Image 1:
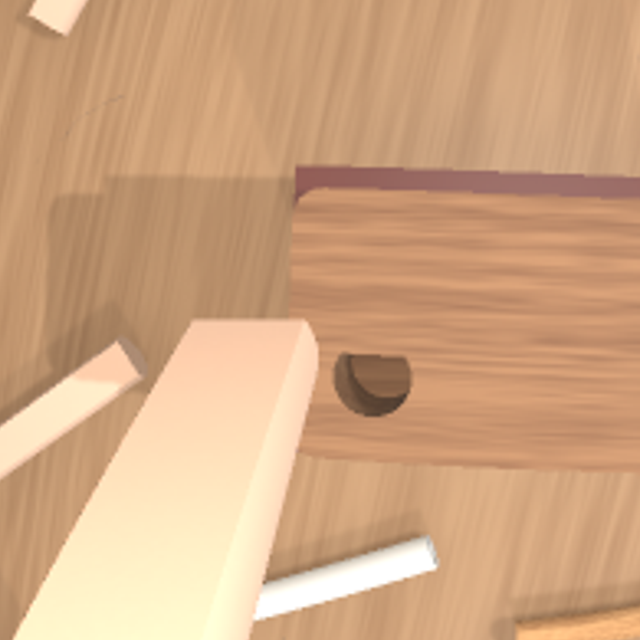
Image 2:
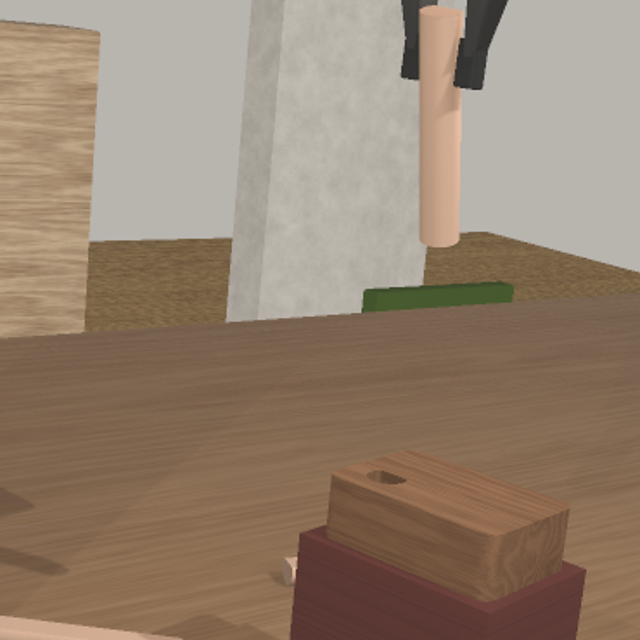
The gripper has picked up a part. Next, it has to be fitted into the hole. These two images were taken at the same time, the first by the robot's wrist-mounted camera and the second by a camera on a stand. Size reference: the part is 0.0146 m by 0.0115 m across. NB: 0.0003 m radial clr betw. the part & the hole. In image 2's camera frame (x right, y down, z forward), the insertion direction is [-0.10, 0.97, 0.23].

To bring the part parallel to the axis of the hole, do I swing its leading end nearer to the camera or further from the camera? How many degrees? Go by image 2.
Nearer, 16°

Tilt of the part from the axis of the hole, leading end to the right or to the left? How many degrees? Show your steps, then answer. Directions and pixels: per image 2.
Leading end at (439, 239)
50 mm back along its center line: (440, 109)
If it were straight, that would be at (455, 103)
The difference has a component of 14.1 px to the left
At about 2.8 px/mm, that's 14.1 / 2.8 = 5.0 mm
Its tail end leans asin(5.0 / 50) = 6° that way, so its leading end points to the right
Final answer: Right, 6°

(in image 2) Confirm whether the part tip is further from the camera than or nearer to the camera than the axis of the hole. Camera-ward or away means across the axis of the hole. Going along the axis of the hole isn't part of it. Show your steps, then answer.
Image 2: leading end at (439, 239), hole at (387, 477)
Image 1: leading end at (251, 355), hole at (372, 378)
Let g be the gap along the axis, d the offset away from image 2's camera, and s the offset to the right in image 2
s ≈ 9.4 mm
In image 2 it looks 89.3 mm out along the axis: 0.95 g + 0.32 d = 89.3
In image 1 it looks -11.0 mm across the axis (right is positive): -0.98 d + 0.21 s = -11.0
Solving: g = 89.5 mm, d = 13.2 mm
Final answer: Further

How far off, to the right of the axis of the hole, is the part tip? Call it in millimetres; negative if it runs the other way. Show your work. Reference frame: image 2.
Leading end at (439, 239), hole at (387, 477)
Gap along the axis ≈ 89.8 mm
Pushed straight in, it lands at (412, 468)
Its miss has a component of 24.7 px to the right
Scale that way ≈ 2.63 px/mm
Offset = 24.7 / 2.63 = 9.4 mm
Final answer: 9.4
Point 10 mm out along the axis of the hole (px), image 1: (364, 386)
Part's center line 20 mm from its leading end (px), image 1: (213, 446)
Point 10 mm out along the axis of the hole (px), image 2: (389, 451)
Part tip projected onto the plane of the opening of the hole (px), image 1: (372, 293)
